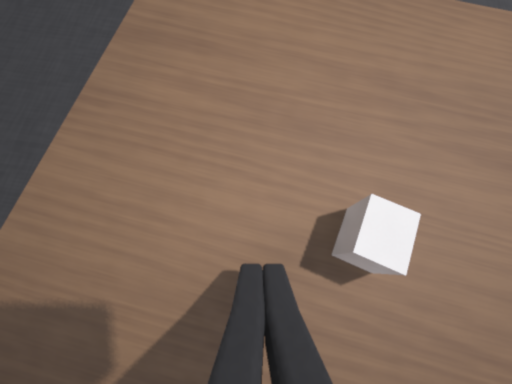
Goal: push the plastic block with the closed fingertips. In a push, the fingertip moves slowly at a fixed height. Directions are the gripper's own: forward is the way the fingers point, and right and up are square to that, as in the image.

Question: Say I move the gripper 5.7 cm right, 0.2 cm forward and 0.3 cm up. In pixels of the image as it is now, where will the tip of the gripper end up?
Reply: (385, 272)

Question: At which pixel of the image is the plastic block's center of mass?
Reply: (371, 236)

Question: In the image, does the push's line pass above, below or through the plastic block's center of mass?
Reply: Below it

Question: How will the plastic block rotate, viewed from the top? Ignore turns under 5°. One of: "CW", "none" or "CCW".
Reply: CCW
